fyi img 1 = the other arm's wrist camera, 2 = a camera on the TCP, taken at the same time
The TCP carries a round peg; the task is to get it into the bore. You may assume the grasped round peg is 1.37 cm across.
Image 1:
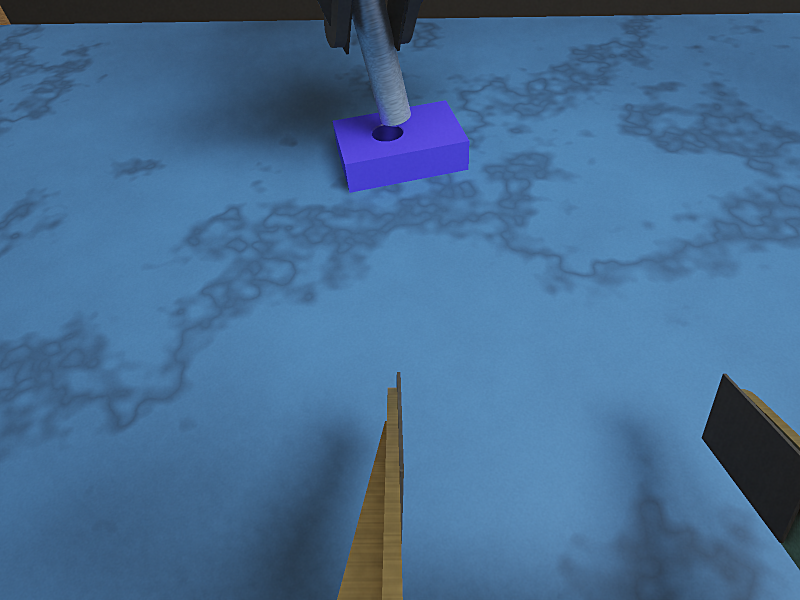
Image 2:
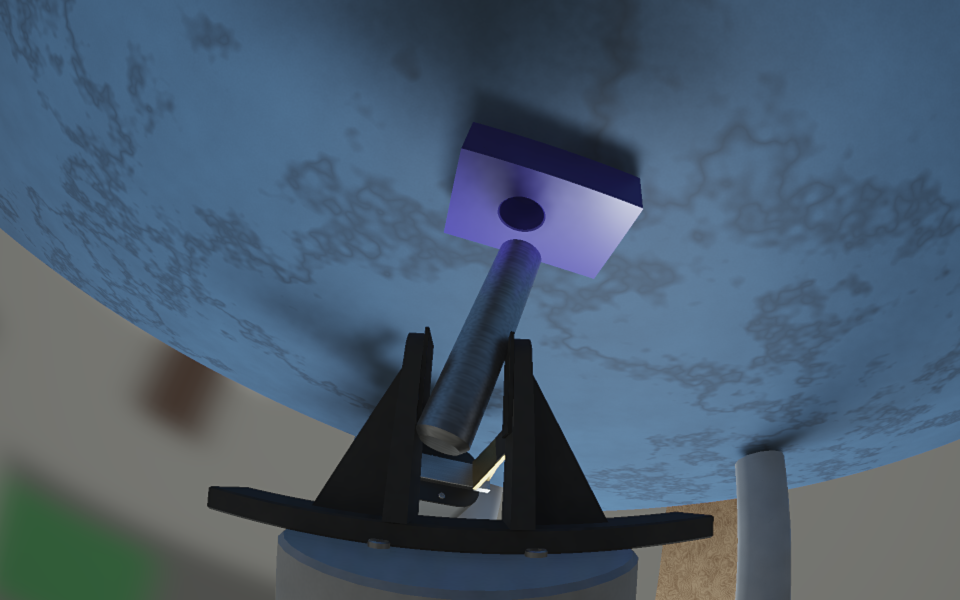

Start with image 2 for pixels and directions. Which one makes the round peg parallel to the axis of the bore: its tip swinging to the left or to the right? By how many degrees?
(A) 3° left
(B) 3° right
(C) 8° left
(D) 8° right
C

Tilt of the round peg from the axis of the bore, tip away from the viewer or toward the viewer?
away

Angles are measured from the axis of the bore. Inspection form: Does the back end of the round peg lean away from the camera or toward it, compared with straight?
The back end leans 4° toward the camera.

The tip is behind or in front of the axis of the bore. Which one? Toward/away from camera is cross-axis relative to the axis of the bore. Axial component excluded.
behind

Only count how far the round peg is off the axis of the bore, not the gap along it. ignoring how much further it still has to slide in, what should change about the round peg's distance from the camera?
make it closer

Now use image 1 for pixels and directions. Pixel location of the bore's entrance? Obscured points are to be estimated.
(387, 132)

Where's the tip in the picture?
(396, 120)

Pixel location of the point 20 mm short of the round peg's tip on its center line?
(385, 78)

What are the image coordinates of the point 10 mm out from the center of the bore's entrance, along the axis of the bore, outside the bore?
(385, 112)

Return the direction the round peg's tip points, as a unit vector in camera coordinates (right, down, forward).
[0.22, 0.66, 0.72]

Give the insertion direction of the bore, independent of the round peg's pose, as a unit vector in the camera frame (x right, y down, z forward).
[0.07, 0.67, 0.74]

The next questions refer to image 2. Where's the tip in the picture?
(521, 252)

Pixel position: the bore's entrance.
(521, 214)

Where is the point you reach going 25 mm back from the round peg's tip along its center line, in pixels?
(497, 311)

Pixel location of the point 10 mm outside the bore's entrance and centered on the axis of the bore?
(516, 237)

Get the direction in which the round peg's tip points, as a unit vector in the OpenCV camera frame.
[0.34, -0.73, 0.59]

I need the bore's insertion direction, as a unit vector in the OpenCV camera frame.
[0.21, -0.81, 0.55]

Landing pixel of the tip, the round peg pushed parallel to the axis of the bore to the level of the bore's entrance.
(525, 232)

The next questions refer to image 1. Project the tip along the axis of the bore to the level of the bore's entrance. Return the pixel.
(398, 138)

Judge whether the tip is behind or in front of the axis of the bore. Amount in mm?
in front, 6 mm

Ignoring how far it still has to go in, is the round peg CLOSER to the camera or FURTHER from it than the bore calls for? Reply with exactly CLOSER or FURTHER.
CLOSER

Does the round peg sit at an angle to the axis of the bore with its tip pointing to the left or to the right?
right

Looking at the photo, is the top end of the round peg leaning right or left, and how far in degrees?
Left, 9°

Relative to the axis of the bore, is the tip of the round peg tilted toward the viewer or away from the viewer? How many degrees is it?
toward, 1°

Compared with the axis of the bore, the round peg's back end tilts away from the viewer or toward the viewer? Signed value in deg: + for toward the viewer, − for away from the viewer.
-1
